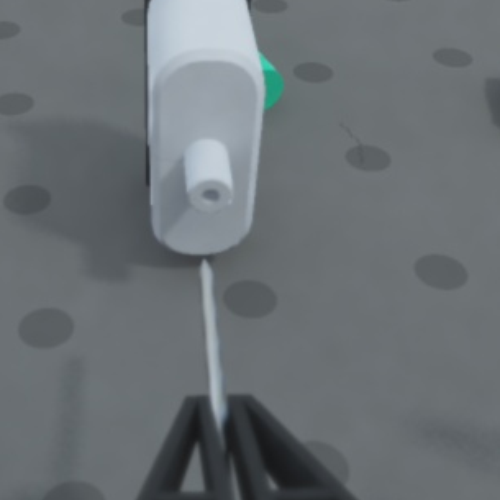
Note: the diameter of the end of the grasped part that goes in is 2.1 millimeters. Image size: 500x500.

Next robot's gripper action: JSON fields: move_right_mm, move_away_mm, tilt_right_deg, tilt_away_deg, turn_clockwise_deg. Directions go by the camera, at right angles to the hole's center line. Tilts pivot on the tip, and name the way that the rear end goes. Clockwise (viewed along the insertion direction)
{"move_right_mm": 2.2, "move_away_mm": 4.3, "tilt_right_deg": 1, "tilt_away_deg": 2, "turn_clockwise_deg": 0}
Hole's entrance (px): (210, 196)
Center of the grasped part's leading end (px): (204, 260)
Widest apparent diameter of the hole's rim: 19 px
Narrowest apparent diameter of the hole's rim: 15 px
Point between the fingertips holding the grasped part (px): (218, 414)
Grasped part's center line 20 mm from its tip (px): (212, 354)
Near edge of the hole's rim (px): (209, 189)
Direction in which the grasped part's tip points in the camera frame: [-0.02, -0.67, 0.74]

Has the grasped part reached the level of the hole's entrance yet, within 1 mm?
No
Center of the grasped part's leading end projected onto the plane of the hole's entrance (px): (195, 178)
